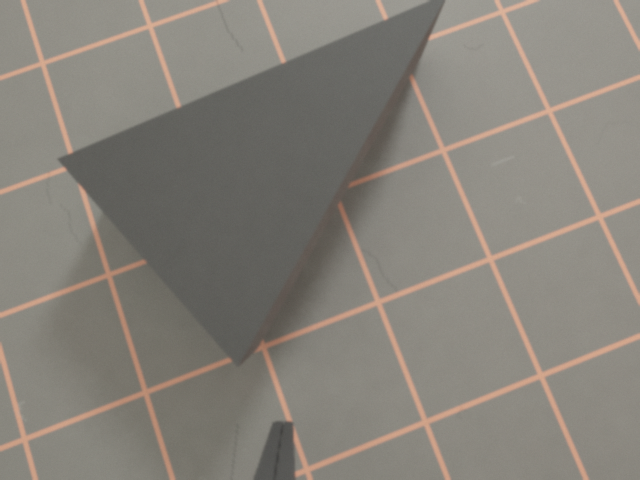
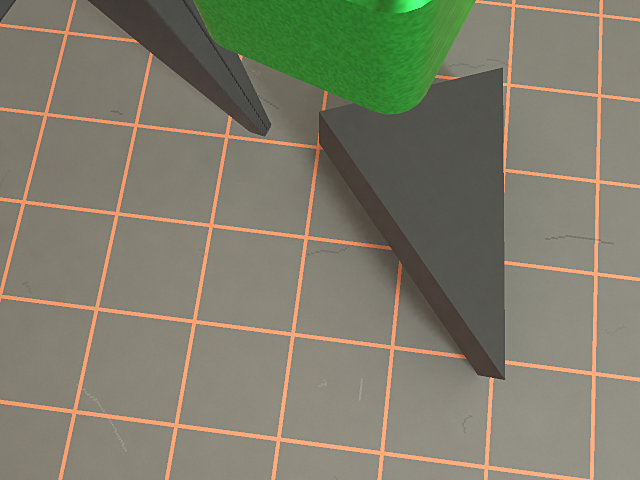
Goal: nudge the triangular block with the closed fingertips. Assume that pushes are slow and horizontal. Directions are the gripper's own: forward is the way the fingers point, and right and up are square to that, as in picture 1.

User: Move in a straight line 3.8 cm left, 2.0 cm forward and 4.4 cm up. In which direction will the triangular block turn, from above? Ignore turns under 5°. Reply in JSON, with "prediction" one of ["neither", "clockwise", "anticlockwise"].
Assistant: {"prediction": "neither"}
